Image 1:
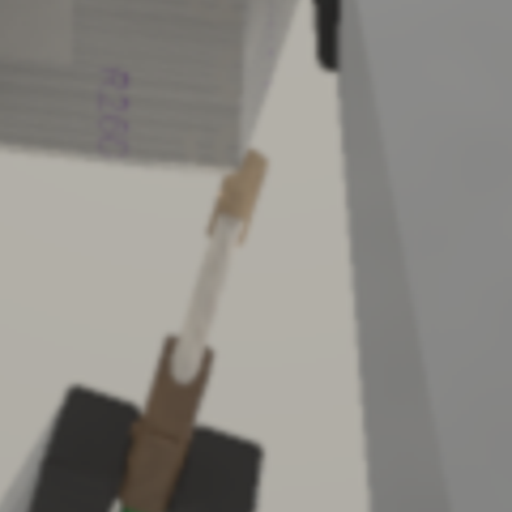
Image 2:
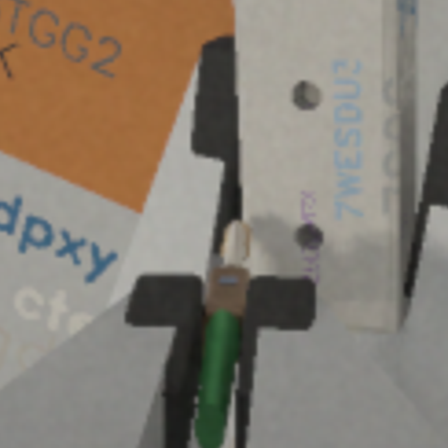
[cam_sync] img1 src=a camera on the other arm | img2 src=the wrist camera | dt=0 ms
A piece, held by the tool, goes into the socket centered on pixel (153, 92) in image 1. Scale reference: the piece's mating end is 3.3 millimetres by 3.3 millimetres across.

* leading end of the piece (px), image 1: [249, 158]
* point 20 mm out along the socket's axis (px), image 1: [151, 300]
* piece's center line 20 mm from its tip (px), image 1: [190, 347]
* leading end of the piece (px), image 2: [238, 232]
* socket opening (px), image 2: [309, 237]
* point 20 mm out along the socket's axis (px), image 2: [269, 287]
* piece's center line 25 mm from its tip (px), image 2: [228, 300]
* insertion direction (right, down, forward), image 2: [0.29, -0.33, 0.90]
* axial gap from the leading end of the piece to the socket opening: 6.4 mm
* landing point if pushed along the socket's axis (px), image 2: [252, 218]
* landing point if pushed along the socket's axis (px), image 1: [251, 90]
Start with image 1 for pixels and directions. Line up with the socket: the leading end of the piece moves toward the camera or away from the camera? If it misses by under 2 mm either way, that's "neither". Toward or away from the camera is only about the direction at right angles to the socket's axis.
neither
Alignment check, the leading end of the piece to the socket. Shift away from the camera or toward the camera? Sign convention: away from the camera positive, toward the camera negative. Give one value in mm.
-0.7
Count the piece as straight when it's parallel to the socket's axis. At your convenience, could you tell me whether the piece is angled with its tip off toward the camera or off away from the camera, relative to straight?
Toward
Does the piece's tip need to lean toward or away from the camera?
It needs to lean away from the camera.
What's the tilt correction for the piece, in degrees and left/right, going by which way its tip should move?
14.0° left
